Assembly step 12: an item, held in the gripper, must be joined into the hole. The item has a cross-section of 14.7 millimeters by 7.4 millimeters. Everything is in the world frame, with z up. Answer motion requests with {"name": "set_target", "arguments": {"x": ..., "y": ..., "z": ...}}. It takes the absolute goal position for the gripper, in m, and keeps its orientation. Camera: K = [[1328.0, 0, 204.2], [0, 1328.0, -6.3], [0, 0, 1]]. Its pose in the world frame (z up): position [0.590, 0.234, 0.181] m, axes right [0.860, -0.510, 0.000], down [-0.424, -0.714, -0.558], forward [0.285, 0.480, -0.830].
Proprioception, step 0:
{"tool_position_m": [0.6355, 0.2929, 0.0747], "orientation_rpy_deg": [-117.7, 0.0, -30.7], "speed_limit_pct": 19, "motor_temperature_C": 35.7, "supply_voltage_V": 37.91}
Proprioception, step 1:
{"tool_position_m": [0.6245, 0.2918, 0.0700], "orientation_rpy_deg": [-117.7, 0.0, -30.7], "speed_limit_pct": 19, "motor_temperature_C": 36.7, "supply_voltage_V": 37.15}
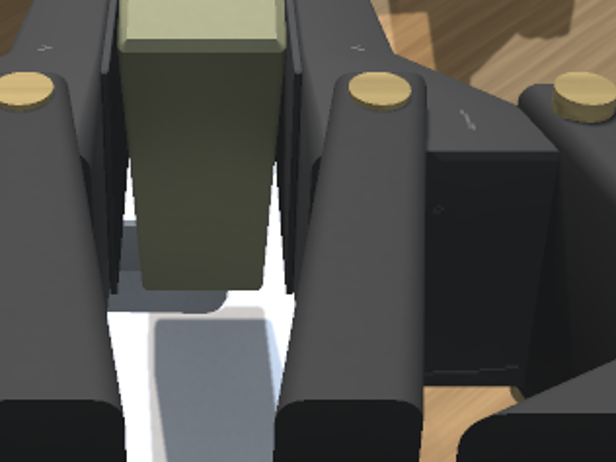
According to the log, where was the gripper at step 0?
[0.6355, 0.2929, 0.0747]
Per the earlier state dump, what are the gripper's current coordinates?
[0.6245, 0.2918, 0.0700]
